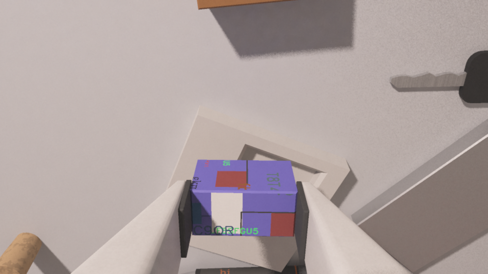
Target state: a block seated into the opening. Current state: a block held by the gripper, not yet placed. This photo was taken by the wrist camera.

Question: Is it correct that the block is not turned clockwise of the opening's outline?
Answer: Yes
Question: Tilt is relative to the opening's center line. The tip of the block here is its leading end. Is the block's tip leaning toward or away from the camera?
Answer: It's leaning away from the camera.
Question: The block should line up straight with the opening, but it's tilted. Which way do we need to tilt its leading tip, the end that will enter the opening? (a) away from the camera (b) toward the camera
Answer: b
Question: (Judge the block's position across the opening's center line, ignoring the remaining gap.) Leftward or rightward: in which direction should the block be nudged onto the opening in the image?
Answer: Rightward
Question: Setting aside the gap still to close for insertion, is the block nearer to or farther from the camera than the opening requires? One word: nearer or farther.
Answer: nearer
